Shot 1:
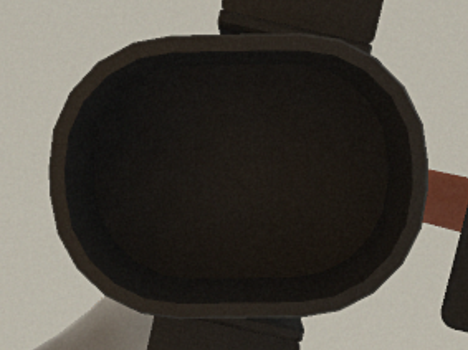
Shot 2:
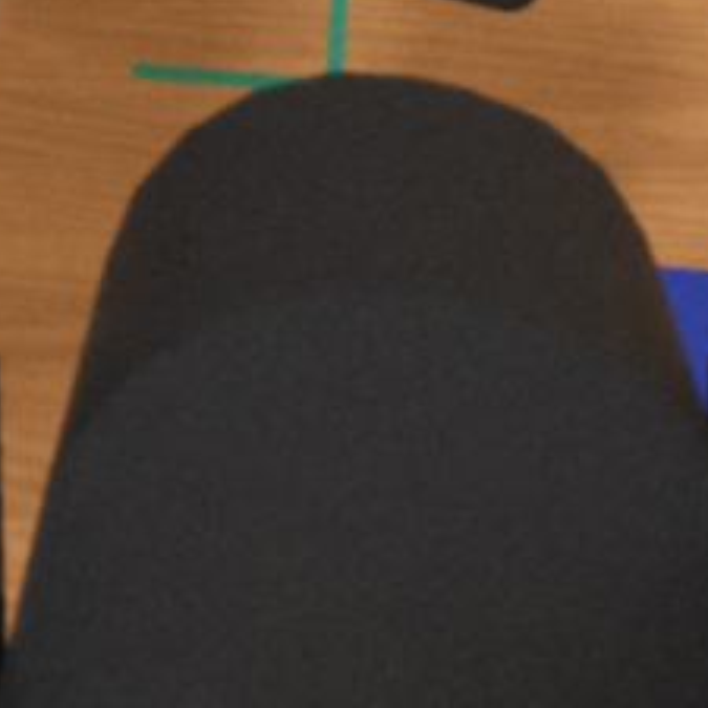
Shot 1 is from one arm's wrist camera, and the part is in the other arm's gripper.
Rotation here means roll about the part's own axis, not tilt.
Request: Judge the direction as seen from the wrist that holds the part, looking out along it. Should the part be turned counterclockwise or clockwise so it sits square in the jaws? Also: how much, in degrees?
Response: counterclockwise, 14°

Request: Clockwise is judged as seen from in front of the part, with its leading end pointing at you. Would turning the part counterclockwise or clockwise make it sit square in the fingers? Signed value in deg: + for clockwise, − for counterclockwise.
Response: 14
